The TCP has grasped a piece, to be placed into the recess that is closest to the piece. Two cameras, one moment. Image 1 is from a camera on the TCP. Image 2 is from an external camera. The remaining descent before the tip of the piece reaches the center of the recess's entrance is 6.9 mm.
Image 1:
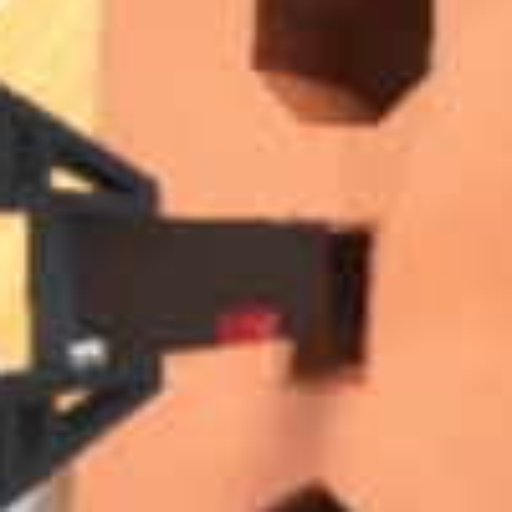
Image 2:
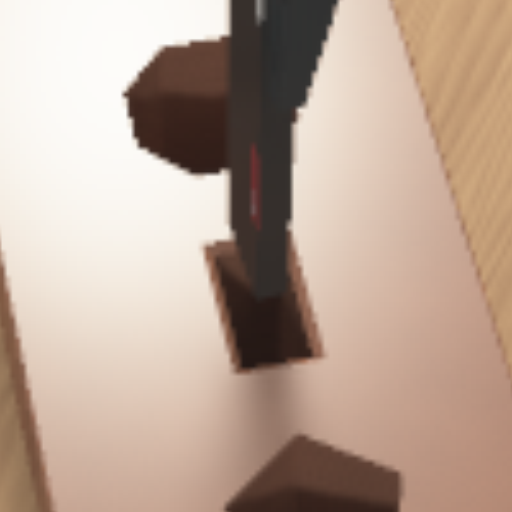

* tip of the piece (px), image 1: (312, 277)
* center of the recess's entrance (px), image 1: (326, 306)
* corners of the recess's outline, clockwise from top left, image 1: (293, 227), (369, 232), (360, 387), (285, 379)
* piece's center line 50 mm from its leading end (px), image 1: (171, 284)
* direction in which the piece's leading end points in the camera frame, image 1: [0.46, -0.05, 0.89]
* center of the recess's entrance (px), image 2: (262, 300)
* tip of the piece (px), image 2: (256, 256)
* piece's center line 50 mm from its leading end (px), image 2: (261, 81)
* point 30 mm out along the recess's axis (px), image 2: (265, 203)
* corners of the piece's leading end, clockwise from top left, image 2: (226, 221), (258, 213), (287, 293), (255, 300)
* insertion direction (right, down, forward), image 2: [0.00, 0.49, 0.87]
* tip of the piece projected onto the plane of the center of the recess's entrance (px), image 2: (256, 278)
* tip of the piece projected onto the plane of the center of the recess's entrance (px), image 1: (328, 276)
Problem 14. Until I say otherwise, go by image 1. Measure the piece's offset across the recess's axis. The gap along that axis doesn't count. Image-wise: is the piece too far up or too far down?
Too far up
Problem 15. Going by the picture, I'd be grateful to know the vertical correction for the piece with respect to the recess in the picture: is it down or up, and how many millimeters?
Down, 4.9 mm
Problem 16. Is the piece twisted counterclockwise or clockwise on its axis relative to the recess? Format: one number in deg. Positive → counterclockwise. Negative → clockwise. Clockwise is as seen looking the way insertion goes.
4
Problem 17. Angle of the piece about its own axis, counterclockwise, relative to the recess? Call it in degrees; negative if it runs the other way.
4
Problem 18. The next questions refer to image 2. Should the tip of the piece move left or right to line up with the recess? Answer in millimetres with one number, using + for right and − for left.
1.2
